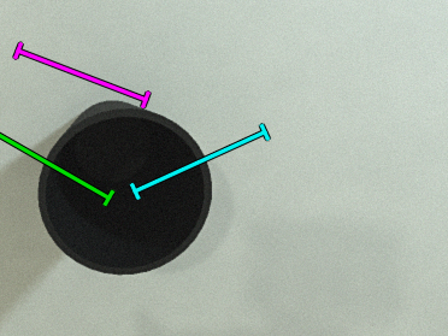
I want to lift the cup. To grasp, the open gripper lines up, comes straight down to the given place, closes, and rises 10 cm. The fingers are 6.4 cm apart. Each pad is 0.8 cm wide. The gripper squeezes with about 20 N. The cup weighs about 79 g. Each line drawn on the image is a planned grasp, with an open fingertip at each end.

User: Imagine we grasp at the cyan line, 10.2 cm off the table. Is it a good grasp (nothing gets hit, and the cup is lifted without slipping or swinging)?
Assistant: Yes.
